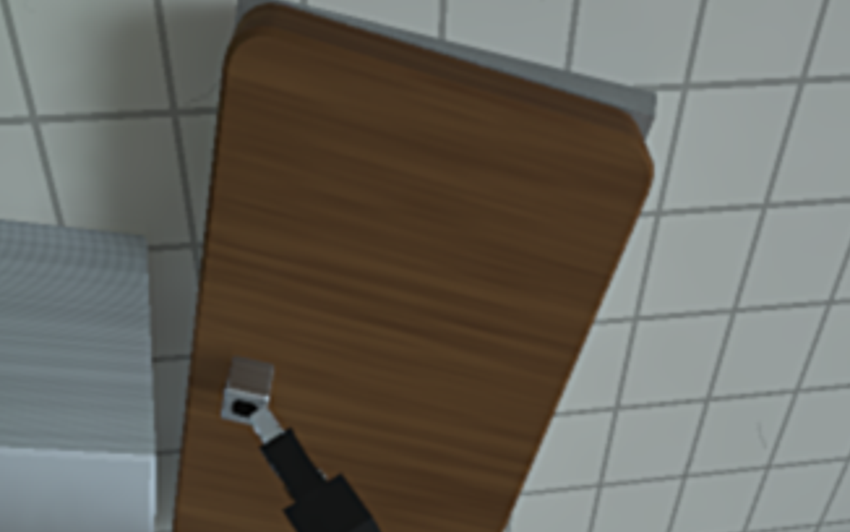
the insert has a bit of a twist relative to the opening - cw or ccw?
ccw
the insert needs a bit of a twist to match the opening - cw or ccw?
cw
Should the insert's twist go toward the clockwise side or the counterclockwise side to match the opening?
clockwise
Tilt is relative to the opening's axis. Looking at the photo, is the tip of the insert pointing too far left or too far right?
It's pointing too far left.
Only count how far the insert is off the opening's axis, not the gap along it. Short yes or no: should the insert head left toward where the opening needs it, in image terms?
Yes
